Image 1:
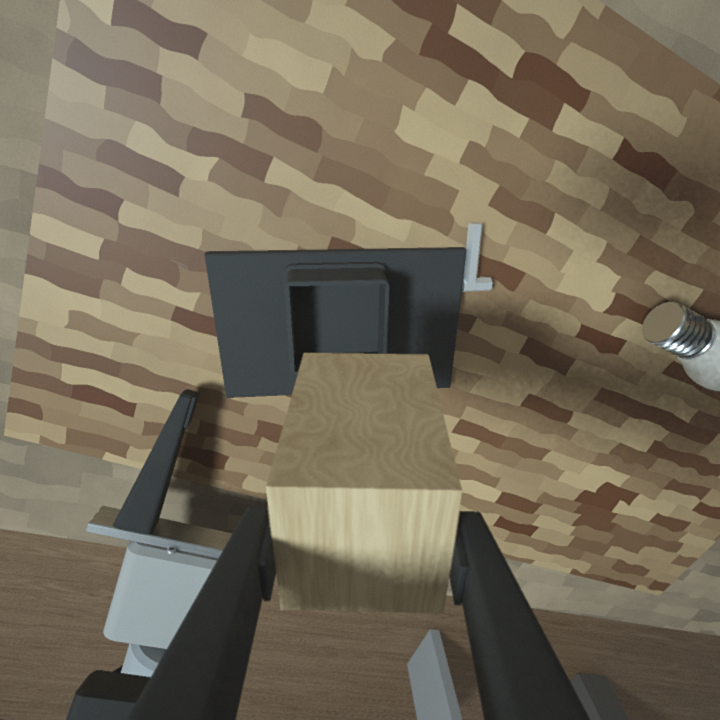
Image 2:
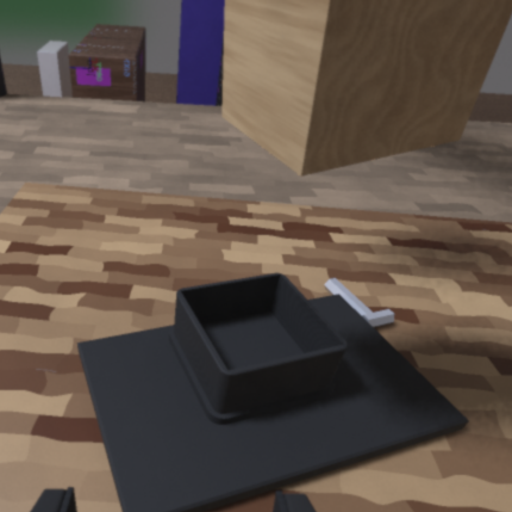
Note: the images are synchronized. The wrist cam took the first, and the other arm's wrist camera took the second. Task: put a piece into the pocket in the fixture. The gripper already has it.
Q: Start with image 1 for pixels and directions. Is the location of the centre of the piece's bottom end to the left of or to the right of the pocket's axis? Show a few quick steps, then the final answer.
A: Tip at (365, 405), pocket at (338, 329)
Gap along the axis ≈ 65.9 mm
Pushed straight in, it lands at (350, 334)
Its miss has a component of 11.2 px to the right
Scale that way ≈ 2.0 px/mm
Offset = 11.2 / 2.0 = 5.6 mm
Answer: right
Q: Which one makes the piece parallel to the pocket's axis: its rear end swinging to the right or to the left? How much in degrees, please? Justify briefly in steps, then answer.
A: Tip at (365, 405)
50 mm back along its center line: (363, 504)
If it were straight, that would be at (385, 503)
The difference has a component of 21.3 px to the left
At about 3.59 px/mm, that's 21.3 / 3.59 = 5.9 mm
Its rear end leans asin(5.9 / 50) = 7° that way, so its tip points to the right
Answer: right, 7°
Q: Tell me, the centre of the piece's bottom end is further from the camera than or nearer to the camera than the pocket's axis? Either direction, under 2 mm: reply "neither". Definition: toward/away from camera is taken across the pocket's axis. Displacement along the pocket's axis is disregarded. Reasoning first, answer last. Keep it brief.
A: Image 1: tip at (365, 405), pocket at (338, 329)
Image 2: tip at (330, 127), pocket at (257, 316)
Let g be the gap along the axis, d the offset away from image 1's camera, and s the offset to the right in image 1
s ≈ 5.6 mm
In image 1 it looks 29.7 mm out along the axis: 0.4 g + 0.92 d - 0.03 s = 29.7
In image 2 it looks 53.2 mm out along the axis: 0.8 g - 0.43 d + 0.43 s = 53.2
Solving: g = 65.6 mm, d = 3.9 mm
Answer: further
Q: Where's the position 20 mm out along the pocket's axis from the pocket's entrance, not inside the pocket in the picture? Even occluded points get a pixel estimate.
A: (341, 346)
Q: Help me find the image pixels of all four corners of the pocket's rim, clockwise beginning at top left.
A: (288, 286), (385, 283), (382, 368), (294, 371)
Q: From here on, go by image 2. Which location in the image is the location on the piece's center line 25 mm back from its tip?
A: (353, 8)
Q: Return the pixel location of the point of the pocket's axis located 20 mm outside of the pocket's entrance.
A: (268, 270)
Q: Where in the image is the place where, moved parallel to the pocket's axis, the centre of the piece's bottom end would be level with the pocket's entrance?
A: (275, 318)
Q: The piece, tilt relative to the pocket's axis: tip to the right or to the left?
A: right
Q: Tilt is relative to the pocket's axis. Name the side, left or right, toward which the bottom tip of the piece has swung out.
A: right
